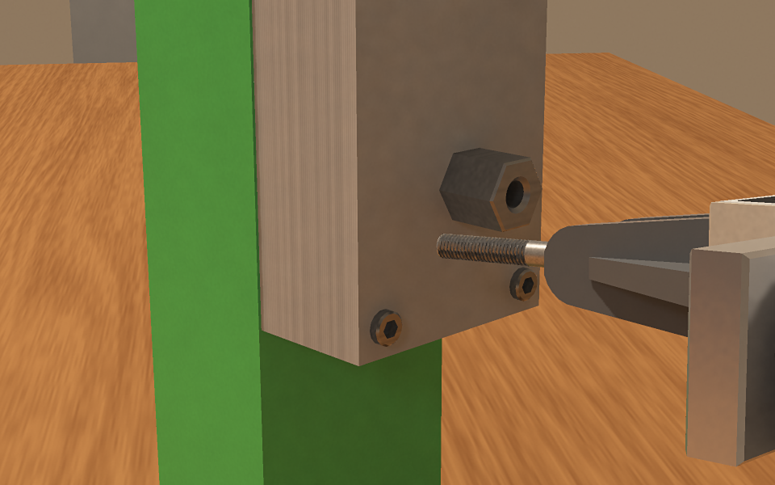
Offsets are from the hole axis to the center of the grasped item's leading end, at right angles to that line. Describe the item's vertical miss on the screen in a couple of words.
Too far down
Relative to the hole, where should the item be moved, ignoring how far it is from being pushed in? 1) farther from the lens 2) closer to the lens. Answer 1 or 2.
1
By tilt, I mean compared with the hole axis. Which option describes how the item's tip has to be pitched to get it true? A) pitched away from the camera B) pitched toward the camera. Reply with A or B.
A
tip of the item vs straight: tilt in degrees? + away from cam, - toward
-6.1°
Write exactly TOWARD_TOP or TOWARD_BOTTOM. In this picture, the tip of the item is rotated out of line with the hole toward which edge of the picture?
TOWARD_BOTTOM
